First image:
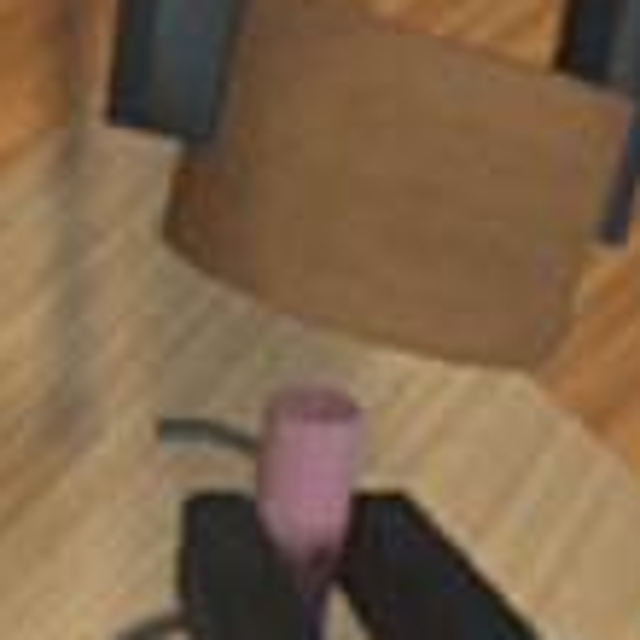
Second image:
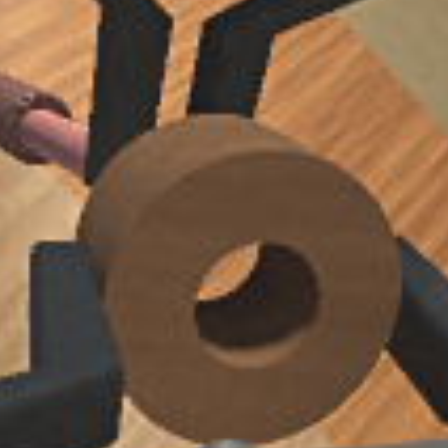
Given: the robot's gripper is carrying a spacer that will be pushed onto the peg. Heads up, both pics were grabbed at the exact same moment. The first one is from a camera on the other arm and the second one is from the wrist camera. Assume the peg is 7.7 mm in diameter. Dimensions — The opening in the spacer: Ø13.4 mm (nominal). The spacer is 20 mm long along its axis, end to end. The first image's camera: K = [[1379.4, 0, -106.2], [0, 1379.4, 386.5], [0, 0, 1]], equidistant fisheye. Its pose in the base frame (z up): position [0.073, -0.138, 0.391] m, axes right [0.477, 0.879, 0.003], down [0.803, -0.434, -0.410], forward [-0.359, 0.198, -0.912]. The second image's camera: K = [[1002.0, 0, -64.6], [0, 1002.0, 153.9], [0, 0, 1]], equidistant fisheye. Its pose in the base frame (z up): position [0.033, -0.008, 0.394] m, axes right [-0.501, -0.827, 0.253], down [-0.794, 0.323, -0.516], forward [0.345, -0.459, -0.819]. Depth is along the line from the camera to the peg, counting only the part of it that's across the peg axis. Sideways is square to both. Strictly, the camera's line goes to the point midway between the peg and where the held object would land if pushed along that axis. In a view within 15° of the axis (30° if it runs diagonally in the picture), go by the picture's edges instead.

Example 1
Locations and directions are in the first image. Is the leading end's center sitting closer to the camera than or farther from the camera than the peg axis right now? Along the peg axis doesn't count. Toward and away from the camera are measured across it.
farther
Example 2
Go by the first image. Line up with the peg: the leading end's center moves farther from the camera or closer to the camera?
closer
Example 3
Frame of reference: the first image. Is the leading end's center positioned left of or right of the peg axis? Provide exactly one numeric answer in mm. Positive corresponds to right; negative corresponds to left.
2.2
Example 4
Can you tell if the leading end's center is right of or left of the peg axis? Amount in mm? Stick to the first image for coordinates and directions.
right, 2.2 mm
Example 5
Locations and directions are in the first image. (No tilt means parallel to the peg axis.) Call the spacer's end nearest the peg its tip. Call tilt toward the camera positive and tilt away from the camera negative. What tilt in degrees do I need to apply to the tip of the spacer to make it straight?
-6°
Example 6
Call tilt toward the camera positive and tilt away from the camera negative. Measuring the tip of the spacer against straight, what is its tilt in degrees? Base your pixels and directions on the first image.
+6°
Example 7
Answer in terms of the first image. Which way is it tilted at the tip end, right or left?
left
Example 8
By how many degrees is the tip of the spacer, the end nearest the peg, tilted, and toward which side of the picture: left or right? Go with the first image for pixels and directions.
10° to the left
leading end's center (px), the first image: (357, 288)
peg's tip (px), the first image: (313, 405)
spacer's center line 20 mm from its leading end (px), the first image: (431, 35)
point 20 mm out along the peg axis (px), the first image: (343, 151)
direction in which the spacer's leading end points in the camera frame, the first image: [-0.21, 0.91, 0.35]
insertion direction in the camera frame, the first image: [0.00, 0.92, 0.40]
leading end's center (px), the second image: (206, 246)
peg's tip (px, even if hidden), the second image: (196, 216)
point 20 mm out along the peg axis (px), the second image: (277, 262)
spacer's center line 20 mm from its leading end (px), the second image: (258, 306)
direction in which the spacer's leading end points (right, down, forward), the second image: [-0.01, -0.21, 0.98]
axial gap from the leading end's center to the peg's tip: 8.9 mm
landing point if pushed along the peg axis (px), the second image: (173, 227)
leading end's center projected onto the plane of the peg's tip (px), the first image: (343, 396)
